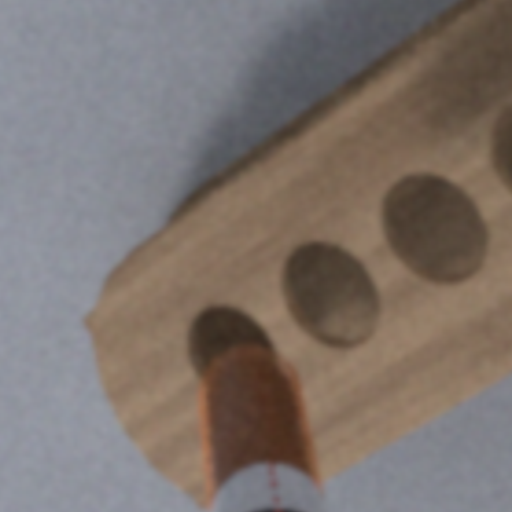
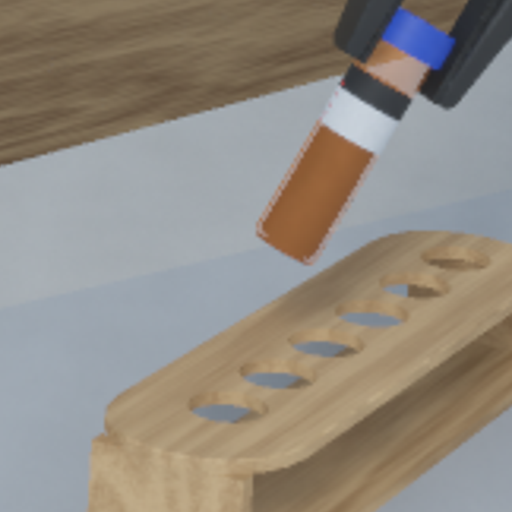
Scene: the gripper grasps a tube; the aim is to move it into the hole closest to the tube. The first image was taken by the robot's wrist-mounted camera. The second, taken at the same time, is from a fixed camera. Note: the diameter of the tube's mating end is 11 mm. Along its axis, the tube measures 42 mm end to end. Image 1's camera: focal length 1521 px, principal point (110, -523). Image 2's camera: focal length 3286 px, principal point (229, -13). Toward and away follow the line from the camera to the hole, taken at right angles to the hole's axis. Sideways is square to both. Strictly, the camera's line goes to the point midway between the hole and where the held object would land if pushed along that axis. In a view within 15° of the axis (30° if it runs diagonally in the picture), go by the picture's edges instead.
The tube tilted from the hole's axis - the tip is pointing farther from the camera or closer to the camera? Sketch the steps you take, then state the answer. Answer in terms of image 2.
If it were straight, the tube would be seen about 70° from end-on
It's seen about 84° from end-on
Its back end leans 84 - 70 = 14° farther from the camera, so its tip points closer to the camera
Answer: Closer
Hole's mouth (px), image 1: (329, 294)
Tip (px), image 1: (249, 390)
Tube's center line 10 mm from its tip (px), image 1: (258, 451)
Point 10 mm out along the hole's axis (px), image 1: (297, 338)
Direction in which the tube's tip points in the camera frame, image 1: [0.00, 0.00, 1.00]
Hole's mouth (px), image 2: (278, 373)
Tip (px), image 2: (282, 249)
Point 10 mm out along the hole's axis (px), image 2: (282, 314)
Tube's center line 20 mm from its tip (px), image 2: (348, 139)
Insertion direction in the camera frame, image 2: [-0.06, 0.96, 0.26]
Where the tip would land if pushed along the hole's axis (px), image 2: (273, 375)
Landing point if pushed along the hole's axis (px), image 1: (322, 295)

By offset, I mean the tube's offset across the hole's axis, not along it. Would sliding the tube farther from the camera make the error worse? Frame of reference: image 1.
Yes

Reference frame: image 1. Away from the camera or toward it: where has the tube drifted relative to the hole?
Away from it
